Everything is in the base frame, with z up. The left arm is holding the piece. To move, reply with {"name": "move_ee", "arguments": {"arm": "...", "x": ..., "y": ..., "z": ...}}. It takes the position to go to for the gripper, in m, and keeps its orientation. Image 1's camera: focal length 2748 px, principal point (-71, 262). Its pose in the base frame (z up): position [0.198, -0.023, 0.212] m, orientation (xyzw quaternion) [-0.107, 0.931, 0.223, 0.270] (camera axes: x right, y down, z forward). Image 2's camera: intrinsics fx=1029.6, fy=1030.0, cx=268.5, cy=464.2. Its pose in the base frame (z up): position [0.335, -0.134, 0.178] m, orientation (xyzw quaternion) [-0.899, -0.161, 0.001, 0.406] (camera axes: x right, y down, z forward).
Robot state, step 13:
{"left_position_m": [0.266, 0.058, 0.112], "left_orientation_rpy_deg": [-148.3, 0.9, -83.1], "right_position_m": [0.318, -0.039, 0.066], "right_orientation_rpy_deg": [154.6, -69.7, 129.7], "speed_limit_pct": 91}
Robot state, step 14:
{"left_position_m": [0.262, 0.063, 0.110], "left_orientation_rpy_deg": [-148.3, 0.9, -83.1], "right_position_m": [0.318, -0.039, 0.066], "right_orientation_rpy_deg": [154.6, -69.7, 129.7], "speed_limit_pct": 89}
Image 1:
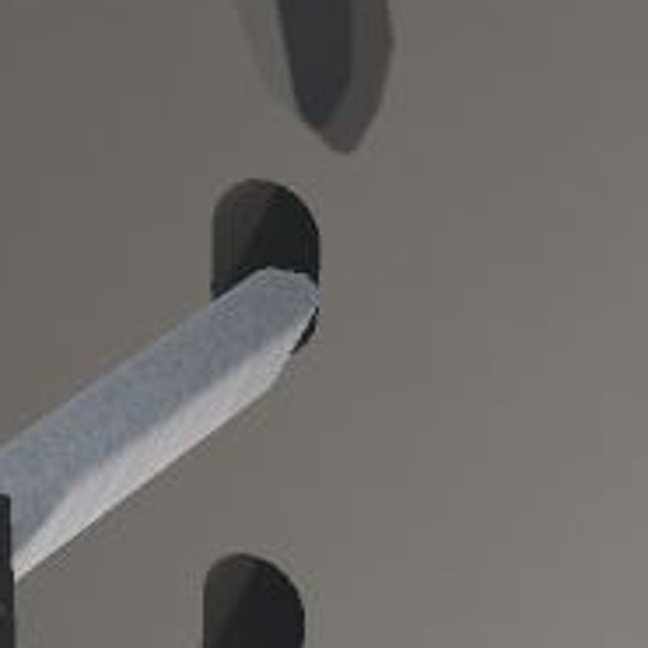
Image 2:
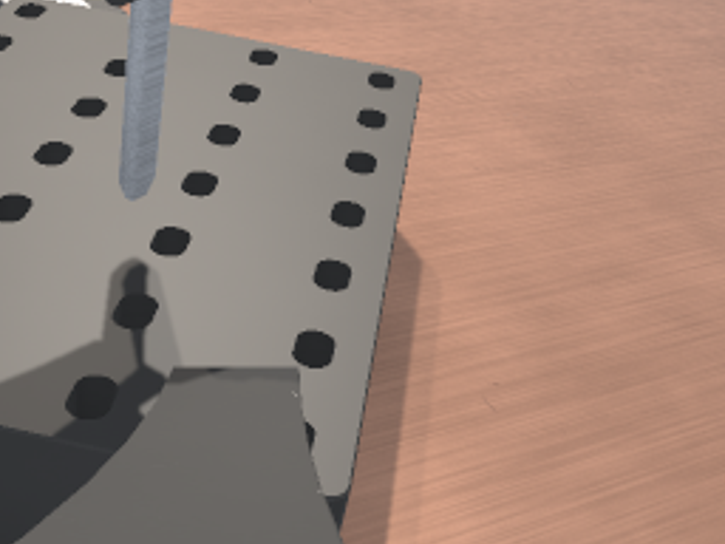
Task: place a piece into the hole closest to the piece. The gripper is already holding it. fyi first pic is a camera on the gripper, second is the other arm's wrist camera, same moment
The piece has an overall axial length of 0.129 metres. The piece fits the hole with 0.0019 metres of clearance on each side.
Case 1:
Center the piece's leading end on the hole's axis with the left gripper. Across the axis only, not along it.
{"name": "move_ee", "arguments": {"arm": "left", "x": 0.269, "y": 0.067, "z": 0.110}}

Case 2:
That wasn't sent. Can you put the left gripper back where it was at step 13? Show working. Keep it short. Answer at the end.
Now at [0.262, 0.063, 0.110]
Move by [0.004, -0.005, 0.002]
x: 0.262 + 0.004 = 0.266
y: 0.063 - 0.005 = 0.058
z: 0.110 + 0.002 = 0.112
Answer: {"name": "move_ee", "arguments": {"arm": "left", "x": 0.266, "y": 0.058, "z": 0.112}}
